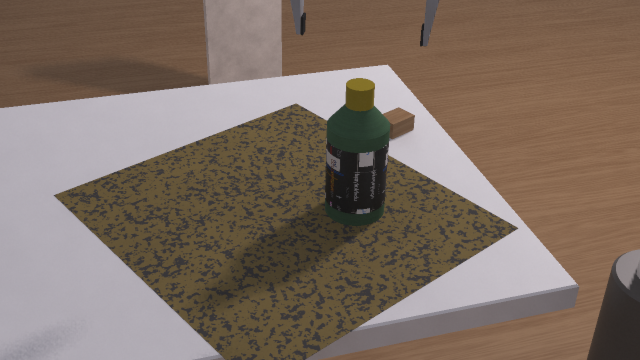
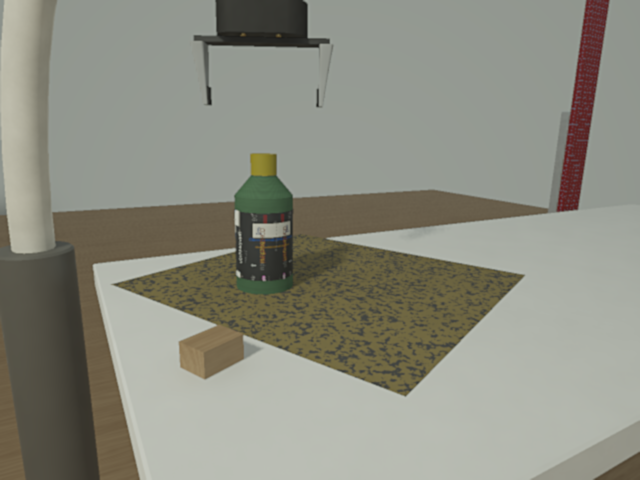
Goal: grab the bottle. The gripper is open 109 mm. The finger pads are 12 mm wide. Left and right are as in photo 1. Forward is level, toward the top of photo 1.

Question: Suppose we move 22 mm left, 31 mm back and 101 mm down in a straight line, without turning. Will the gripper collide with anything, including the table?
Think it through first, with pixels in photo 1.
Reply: Path of the gripper's tip: [361, 38] to [336, 149]
Height above the table: 194 mm to 93 mm
Nothing is in the way.
Answer: No.
